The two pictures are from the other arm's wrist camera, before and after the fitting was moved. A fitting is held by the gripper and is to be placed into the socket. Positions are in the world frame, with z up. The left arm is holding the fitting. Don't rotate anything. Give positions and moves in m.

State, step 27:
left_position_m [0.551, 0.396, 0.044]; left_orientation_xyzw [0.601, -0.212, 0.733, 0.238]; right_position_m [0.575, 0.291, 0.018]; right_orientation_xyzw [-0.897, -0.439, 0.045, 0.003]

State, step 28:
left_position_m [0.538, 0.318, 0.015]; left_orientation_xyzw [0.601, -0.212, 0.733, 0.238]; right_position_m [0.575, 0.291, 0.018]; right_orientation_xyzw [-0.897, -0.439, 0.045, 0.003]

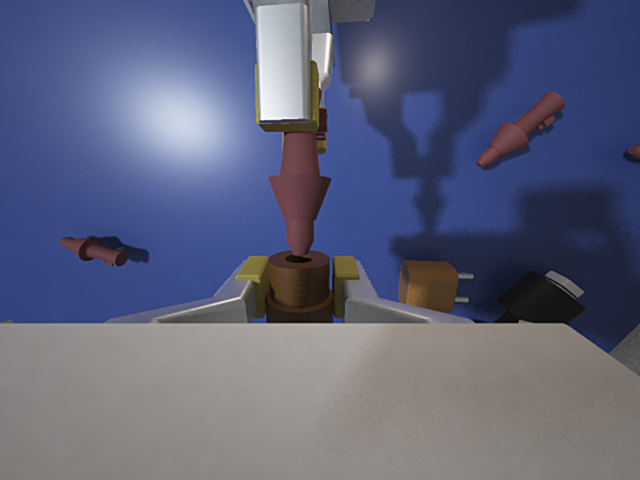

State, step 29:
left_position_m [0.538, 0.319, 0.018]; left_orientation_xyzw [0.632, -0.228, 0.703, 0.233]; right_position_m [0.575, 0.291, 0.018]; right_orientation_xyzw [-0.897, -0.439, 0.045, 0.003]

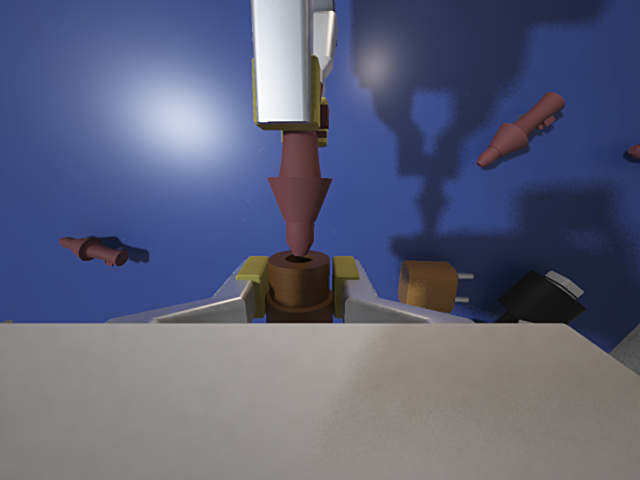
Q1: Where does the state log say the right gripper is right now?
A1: [0.575, 0.291, 0.018]
